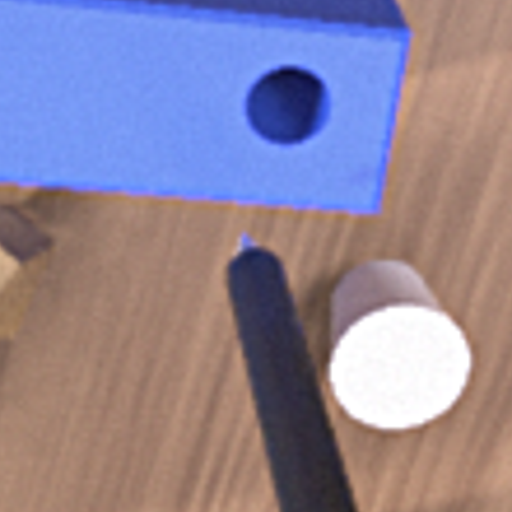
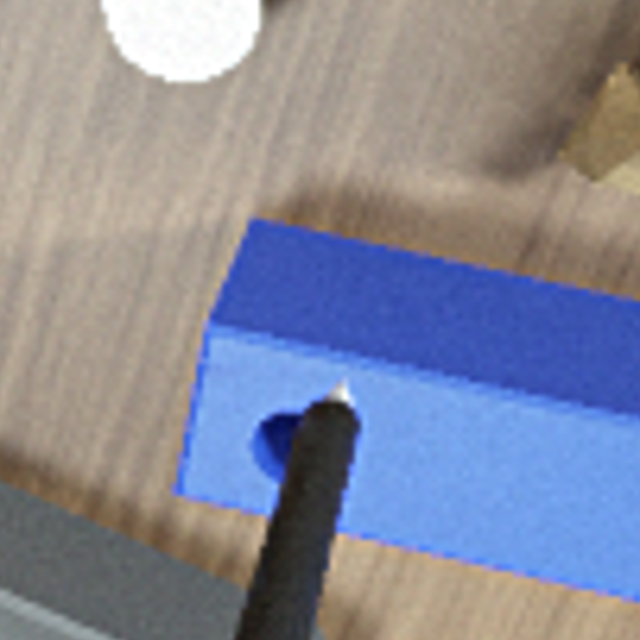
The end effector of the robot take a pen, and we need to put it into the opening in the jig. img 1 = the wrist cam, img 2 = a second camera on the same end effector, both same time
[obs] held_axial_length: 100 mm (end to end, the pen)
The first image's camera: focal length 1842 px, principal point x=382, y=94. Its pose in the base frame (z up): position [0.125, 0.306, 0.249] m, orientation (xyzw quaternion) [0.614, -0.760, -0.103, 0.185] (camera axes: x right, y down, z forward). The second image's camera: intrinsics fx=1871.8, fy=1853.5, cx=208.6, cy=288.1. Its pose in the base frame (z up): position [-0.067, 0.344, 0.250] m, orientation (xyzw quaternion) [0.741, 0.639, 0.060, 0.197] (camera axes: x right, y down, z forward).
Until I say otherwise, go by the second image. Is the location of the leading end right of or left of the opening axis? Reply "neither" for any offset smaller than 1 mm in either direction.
right
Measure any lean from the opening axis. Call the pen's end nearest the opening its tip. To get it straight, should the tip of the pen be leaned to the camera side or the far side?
Lean it 3.3° to the far side.
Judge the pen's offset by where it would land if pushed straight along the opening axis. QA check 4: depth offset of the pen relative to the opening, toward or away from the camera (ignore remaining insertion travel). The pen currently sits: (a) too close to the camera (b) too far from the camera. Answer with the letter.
a
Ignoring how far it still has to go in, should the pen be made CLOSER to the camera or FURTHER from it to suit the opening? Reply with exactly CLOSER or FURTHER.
FURTHER
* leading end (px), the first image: x=244, y=238
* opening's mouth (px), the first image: x=288, y=105
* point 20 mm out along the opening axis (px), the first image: x=307, y=174
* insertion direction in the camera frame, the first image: [-0.16, -0.38, 0.91]
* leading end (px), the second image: x=341, y=381
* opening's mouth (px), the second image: x=294, y=448
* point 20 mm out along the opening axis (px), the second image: x=272, y=525
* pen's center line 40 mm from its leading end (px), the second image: x=292, y=566
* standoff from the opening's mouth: 8.2 mm
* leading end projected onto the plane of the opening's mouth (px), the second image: x=348, y=354
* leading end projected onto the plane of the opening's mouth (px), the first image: x=239, y=208
